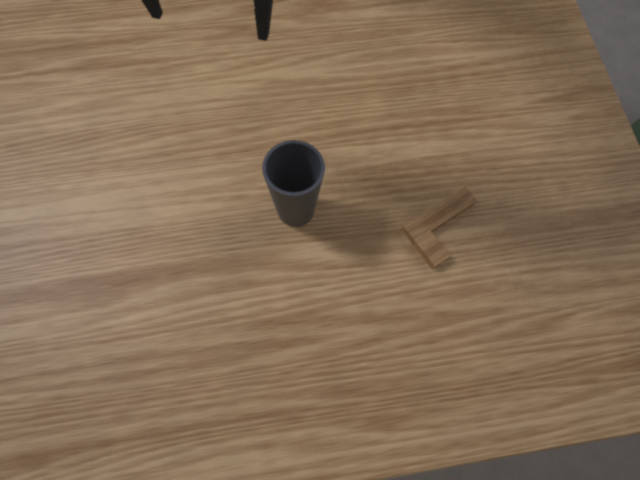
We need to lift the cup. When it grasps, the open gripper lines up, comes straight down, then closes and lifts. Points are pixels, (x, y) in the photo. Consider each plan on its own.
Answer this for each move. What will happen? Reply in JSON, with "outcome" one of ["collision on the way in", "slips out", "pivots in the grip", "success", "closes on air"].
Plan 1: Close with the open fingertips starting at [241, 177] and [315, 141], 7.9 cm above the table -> {"outcome": "slips out"}
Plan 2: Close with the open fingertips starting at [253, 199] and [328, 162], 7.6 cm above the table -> {"outcome": "success"}
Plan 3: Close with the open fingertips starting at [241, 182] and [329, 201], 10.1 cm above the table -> {"outcome": "slips out"}
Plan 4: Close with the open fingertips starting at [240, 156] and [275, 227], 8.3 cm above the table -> {"outcome": "closes on air"}
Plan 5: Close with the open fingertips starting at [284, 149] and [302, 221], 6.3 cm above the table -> {"outcome": "success"}
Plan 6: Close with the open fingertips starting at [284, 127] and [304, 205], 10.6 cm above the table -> {"outcome": "closes on air"}
